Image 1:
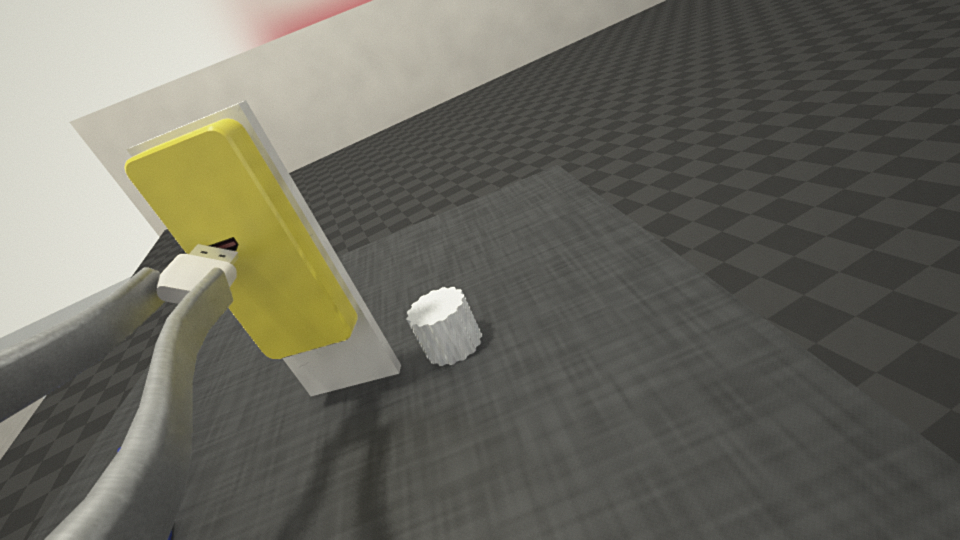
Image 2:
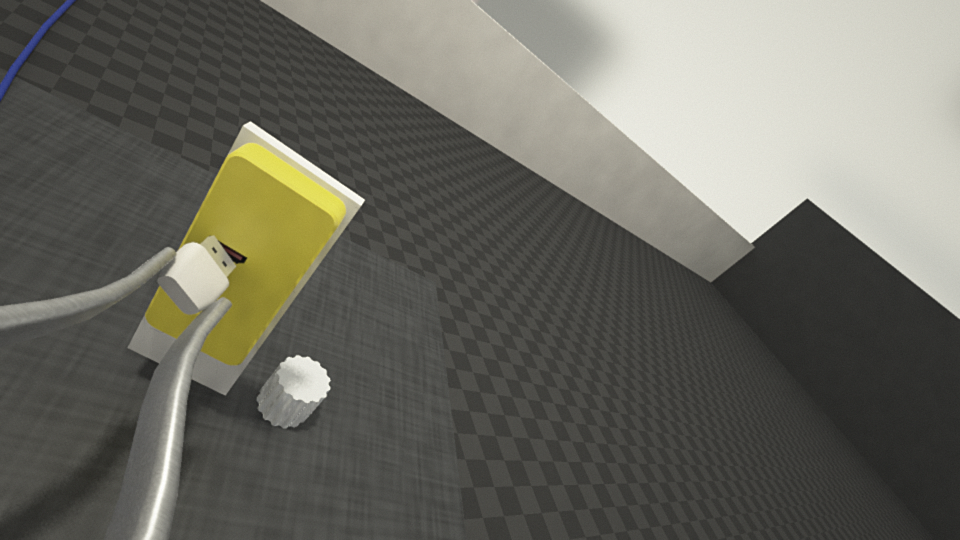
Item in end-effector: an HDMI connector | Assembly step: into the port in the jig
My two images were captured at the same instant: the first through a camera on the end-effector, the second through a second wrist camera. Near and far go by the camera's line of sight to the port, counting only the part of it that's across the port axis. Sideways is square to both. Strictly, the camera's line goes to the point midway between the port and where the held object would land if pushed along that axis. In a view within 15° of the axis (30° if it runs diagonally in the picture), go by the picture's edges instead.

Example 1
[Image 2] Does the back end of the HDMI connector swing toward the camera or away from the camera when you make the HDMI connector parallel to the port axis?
toward
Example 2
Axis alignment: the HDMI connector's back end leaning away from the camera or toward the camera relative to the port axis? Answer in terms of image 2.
away
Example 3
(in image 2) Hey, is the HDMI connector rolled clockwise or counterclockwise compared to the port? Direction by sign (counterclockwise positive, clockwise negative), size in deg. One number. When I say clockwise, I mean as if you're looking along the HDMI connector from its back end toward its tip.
-35
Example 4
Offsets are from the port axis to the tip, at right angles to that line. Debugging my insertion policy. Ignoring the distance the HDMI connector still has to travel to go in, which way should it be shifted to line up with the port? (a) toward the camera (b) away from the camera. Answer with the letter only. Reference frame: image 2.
a
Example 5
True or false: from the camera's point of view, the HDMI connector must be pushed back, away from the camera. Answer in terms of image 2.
False
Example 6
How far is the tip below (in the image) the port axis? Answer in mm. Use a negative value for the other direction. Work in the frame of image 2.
-1.2
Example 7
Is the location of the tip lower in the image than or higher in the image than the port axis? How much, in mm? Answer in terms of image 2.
higher, 1.2 mm
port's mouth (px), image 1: [221, 248]
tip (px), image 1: [218, 252]
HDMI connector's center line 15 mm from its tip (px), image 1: [199, 276]
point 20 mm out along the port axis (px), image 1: [191, 277]
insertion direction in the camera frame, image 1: [0.02, -0.52, 0.86]
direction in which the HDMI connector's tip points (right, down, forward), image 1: [-0.01, -0.58, 0.81]
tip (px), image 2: [220, 252]
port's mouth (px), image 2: [226, 251]
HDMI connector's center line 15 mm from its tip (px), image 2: [197, 275]
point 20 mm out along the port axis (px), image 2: [197, 280]
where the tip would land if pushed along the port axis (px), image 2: [221, 251]
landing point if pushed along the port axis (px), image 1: [219, 251]
